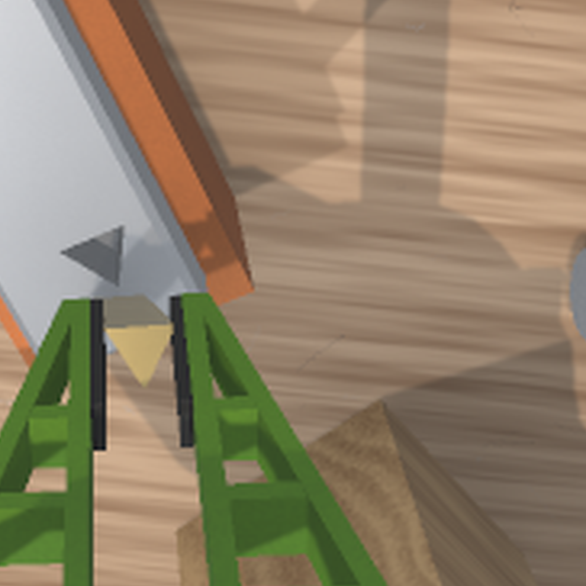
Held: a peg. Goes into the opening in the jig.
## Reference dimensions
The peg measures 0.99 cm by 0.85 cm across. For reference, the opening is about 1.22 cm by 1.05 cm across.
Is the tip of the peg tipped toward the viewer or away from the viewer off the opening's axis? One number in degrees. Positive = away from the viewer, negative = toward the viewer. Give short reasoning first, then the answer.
Tip at (116, 313)
30 mm back along its center line: (131, 333)
If it were straight, that would be at (119, 421)
The difference has a component of 75.1 px toward the viewer
At about 5.57 px/mm, that's 75.1 / 5.57 = 13.5 mm
Its tail end leans asin(13.5 / 30) = 27° that way, so its tip points away from the viewer
Final answer: 27
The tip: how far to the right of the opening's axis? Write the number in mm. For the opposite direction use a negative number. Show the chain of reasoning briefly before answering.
Tip at (116, 313), opening at (100, 254)
Gap along the axis ≈ 1.8 mm
Pushed straight in, it lands at (116, 307)
Its miss has a component of 14.6 px to the right
Scale that way ≈ 5.87 px/mm
Offset = 14.6 / 5.87 = 2.5 mm
Final answer: 2.5
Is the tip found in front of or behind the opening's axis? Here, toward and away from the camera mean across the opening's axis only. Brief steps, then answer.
Tip at (116, 313), opening at (100, 254)
Gap along the axis ≈ 1.8 mm
Pushed straight in, it lands at (116, 307)
Its miss has a component of 53.2 px away from the viewer
Scale that way ≈ 5.05 px/mm
Offset = 53.2 / 5.05 = 10.5 mm
Final answer: Behind
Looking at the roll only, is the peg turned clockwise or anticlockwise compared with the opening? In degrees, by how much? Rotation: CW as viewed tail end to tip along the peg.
22° clockwise
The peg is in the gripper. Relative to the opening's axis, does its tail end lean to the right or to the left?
Right
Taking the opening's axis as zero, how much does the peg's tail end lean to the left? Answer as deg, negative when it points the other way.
-4
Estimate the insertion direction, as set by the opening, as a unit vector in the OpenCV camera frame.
[0.02, -0.42, 0.91]
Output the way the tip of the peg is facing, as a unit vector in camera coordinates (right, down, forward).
[-0.04, 0.03, 1.00]
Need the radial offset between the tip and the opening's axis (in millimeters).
10.8
